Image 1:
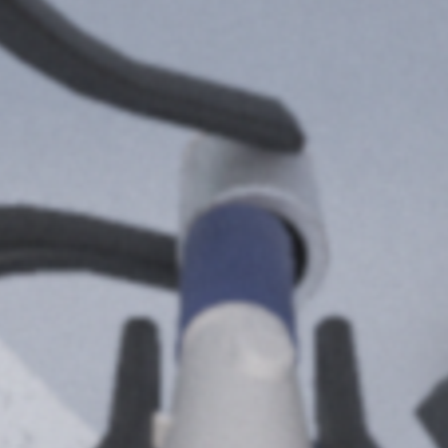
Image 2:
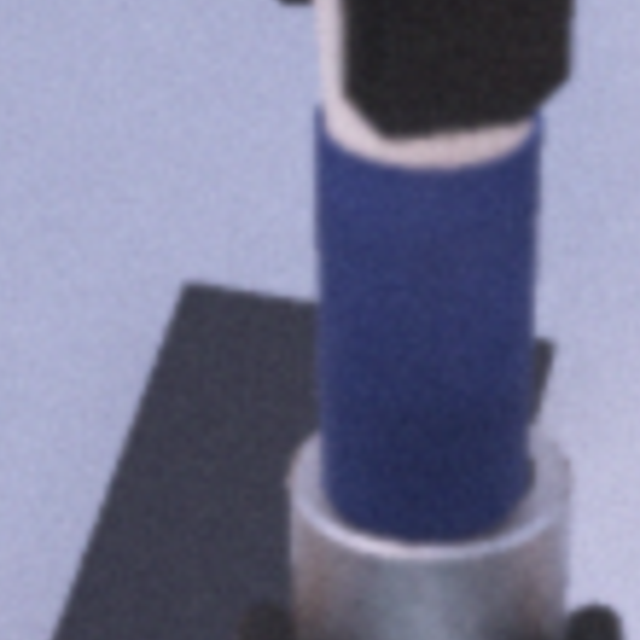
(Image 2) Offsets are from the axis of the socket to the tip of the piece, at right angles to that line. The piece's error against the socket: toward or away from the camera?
Toward
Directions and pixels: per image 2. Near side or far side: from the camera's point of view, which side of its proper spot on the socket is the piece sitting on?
Near side
